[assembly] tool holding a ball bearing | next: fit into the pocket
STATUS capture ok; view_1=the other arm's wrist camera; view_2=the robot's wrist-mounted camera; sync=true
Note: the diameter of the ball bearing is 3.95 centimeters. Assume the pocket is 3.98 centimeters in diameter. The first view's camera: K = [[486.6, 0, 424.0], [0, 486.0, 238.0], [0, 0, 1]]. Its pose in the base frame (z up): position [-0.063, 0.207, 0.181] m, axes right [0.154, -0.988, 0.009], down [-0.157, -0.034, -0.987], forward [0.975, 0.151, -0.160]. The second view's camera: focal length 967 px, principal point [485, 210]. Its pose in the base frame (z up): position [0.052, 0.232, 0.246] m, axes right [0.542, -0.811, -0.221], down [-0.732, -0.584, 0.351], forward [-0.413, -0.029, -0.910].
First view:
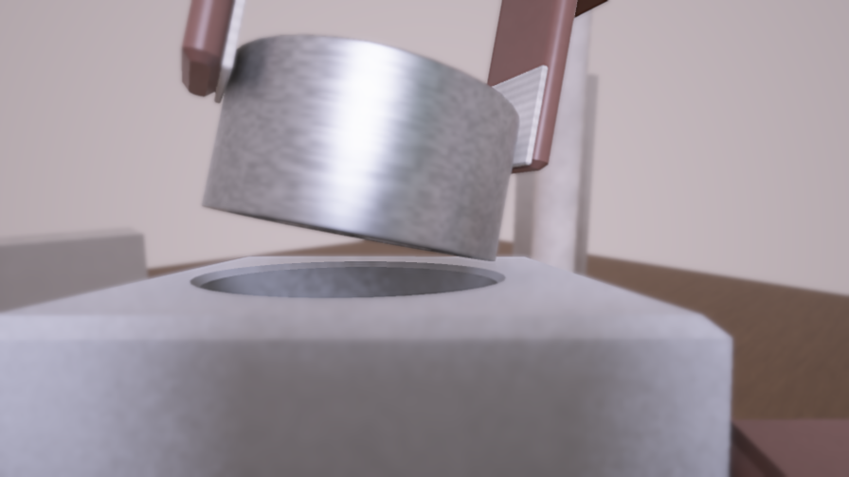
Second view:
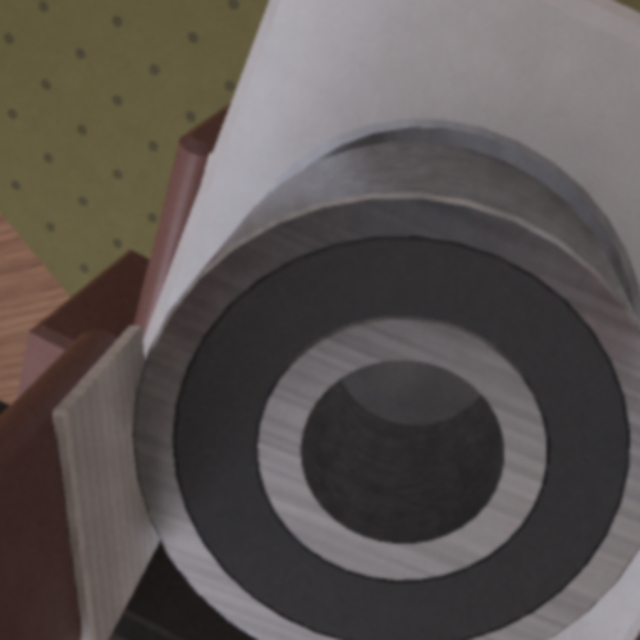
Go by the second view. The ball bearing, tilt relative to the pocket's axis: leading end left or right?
left
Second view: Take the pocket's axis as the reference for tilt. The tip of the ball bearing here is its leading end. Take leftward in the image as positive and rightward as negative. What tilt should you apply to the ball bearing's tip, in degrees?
-11°
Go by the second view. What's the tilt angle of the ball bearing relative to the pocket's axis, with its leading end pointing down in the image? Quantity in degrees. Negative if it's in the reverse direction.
0
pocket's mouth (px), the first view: [354, 274]
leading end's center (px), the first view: [354, 235]
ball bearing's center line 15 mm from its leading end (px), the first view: [374, 131]
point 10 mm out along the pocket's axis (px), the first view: [354, 202]
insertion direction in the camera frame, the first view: [0.00, 1.00, 0.04]
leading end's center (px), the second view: [415, 351]
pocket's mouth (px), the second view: [429, 329]
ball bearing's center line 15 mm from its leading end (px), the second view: [406, 428]
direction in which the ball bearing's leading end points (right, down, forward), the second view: [-0.02, -0.26, 0.97]
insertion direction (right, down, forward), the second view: [0.17, -0.25, 0.95]
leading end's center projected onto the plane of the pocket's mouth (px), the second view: [428, 330]
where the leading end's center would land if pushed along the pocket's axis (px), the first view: [354, 274]
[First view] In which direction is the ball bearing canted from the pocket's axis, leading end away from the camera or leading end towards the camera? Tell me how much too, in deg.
towards, 3°
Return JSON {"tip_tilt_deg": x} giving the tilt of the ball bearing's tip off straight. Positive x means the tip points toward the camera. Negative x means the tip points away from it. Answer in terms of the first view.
{"tip_tilt_deg": 3}
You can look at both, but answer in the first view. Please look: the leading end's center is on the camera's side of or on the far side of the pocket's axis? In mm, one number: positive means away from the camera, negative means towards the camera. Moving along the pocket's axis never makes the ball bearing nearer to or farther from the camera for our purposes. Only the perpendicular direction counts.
-0.1
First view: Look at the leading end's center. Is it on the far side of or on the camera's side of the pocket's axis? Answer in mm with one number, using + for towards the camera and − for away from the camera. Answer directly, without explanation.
0.1
